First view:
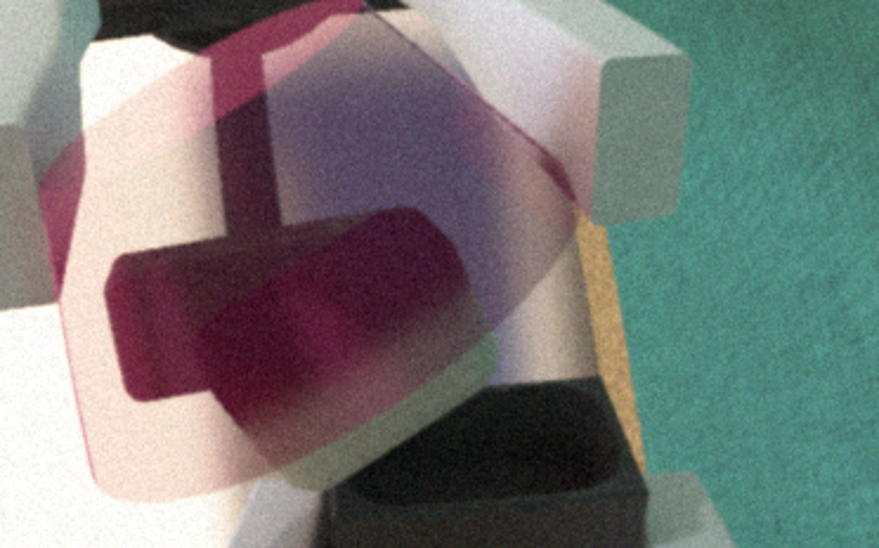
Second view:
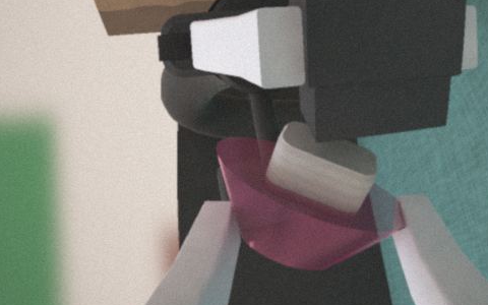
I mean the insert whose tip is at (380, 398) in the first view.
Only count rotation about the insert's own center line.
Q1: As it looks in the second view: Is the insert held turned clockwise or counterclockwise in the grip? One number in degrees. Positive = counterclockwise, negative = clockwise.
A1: -12

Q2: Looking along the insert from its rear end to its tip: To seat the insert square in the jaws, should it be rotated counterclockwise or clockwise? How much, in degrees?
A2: 12 degrees clockwise
